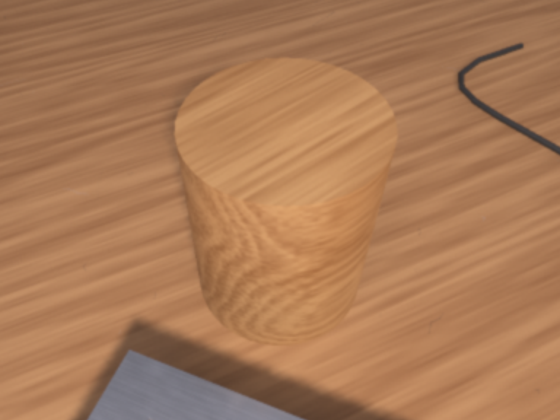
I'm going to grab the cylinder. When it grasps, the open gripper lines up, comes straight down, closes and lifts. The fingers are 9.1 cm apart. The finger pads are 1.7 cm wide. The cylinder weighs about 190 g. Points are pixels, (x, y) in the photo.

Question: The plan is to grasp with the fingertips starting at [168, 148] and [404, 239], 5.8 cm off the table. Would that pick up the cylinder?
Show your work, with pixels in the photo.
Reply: Way in: clear.
The fingers overlap it by 2.6 cm from their tips.
Width at the pads: 6.8 cm
Once gripped, the pads press on it head-on.
Weight: about 190 g
Center of mass: [281, 211], 0.5 cm horizontally from the middle of where it's gripped
The pads can hold that.
Answer: Yes
